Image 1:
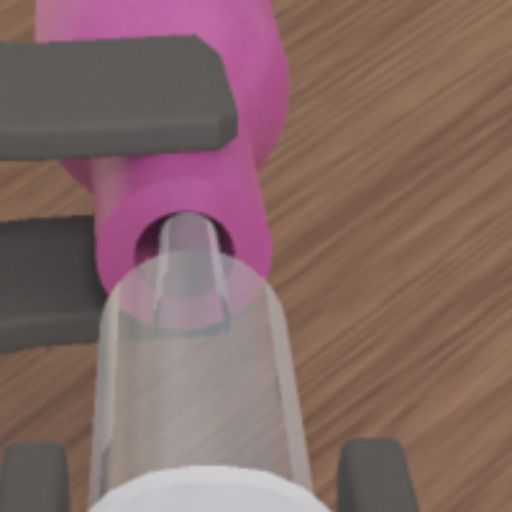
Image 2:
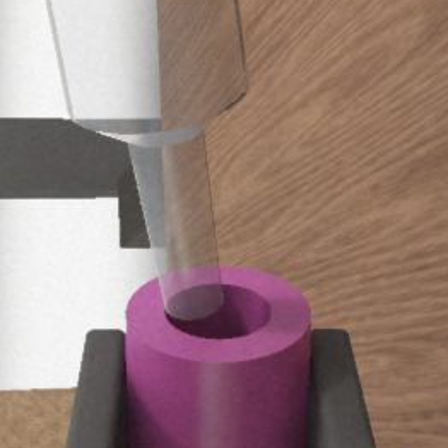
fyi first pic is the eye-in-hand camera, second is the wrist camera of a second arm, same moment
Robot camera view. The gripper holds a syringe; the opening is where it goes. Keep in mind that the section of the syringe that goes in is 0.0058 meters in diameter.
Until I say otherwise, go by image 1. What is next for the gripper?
Tilt the syringe's back end 2° right and 9° away from the camera, pivoting on its tip. Move the syringe 0.18 cm away from the camera. Then guide it straight in.
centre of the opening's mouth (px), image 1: (184, 255)
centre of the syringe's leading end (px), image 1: (188, 238)
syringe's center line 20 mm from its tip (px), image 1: (193, 347)
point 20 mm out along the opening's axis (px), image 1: (203, 400)
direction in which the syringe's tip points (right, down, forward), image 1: [0.02, -0.25, 0.97]
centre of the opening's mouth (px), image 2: (218, 310)
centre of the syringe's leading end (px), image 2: (194, 302)
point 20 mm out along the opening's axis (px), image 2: (219, 70)
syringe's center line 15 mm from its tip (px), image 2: (165, 132)
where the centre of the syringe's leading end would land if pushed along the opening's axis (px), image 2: (194, 308)
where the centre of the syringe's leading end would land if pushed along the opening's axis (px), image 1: (187, 235)
